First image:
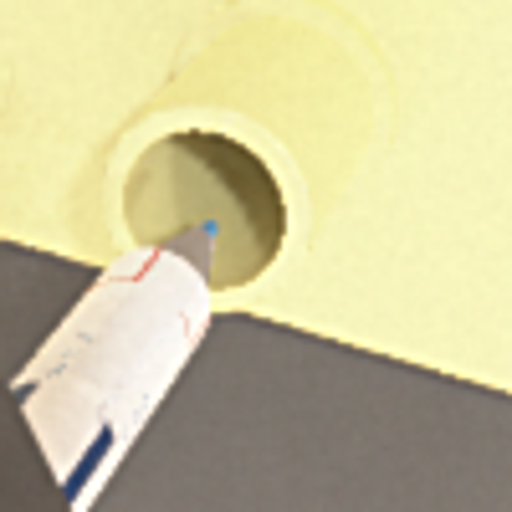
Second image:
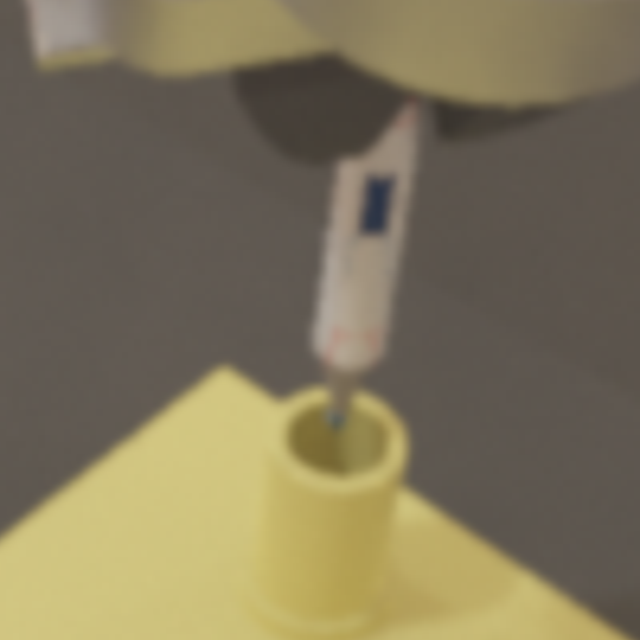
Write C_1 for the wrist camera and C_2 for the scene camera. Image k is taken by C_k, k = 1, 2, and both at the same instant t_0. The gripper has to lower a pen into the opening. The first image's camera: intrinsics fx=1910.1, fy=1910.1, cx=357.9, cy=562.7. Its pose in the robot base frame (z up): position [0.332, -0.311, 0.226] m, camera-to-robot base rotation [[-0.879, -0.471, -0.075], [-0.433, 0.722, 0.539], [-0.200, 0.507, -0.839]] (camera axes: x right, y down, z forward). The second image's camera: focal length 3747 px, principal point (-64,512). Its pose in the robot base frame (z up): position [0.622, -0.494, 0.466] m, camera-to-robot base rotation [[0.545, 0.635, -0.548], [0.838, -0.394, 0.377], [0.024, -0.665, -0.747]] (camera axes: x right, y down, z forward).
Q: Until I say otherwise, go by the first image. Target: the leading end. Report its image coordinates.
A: (212,224)

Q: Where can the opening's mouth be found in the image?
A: (204,212)

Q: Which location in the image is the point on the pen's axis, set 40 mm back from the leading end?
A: (72,414)

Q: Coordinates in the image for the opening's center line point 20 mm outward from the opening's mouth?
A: (140,296)

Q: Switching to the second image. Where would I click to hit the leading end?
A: (336,431)

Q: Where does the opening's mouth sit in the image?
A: (337,438)

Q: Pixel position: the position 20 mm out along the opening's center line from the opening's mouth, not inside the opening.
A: (352,343)

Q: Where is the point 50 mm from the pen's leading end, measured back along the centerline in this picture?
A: (373,182)

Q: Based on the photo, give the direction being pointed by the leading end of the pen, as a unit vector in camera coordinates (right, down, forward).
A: [-0.02, 0.66, 0.75]

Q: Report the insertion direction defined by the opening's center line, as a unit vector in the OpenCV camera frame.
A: [-0.02, 0.66, 0.75]

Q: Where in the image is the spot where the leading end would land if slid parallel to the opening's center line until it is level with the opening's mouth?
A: (336,431)

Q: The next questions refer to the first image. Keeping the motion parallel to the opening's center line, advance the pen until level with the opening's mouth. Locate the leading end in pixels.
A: (213,224)

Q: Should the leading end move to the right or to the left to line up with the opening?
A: Left

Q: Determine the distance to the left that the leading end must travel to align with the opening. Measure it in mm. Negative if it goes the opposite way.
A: 0.8

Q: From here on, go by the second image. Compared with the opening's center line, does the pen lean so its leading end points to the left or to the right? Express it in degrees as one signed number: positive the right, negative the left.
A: 0
